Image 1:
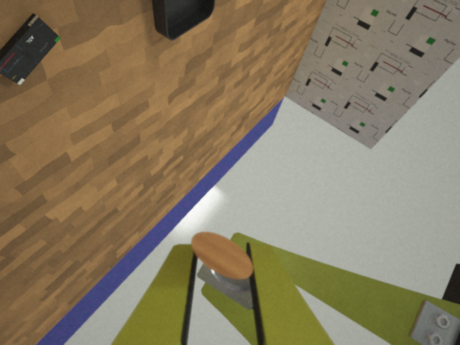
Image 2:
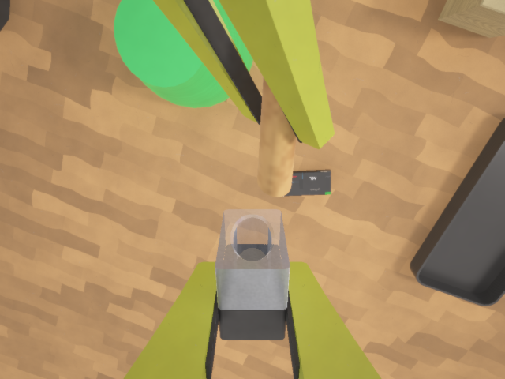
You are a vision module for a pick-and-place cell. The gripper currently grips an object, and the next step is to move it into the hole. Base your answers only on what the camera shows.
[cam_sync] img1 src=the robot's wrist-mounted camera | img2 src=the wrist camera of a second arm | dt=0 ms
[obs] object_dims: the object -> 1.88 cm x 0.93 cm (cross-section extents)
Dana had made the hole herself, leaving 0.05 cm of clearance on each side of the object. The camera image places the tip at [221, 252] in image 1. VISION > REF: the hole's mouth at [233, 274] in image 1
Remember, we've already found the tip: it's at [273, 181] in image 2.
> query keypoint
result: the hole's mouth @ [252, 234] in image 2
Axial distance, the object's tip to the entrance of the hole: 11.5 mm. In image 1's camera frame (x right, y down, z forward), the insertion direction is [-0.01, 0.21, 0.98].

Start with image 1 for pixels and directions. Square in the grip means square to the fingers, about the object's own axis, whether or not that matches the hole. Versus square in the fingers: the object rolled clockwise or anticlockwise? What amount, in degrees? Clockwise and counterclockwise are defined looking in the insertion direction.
Clockwise, 31°
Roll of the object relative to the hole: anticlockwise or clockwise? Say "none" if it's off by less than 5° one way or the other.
none
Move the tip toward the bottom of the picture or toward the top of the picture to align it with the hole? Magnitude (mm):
Down, 9.7 mm
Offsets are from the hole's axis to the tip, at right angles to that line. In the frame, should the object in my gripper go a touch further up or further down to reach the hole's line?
down
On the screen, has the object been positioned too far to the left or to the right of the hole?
It has been positioned too far to the left.
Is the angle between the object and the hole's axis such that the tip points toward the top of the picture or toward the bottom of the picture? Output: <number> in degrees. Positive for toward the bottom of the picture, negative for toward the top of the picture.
3
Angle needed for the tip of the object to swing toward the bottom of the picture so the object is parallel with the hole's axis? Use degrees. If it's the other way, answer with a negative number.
-3
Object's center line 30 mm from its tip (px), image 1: [221, 254]
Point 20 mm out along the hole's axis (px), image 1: [234, 282]
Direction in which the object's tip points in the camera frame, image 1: [-0.03, 0.26, 0.97]
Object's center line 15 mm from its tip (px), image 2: [278, 127]
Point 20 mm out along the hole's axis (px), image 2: [252, 164]
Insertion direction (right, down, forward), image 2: [0.00, 0.89, 0.45]
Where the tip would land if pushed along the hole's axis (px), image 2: [272, 217]
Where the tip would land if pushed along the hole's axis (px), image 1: [222, 251]
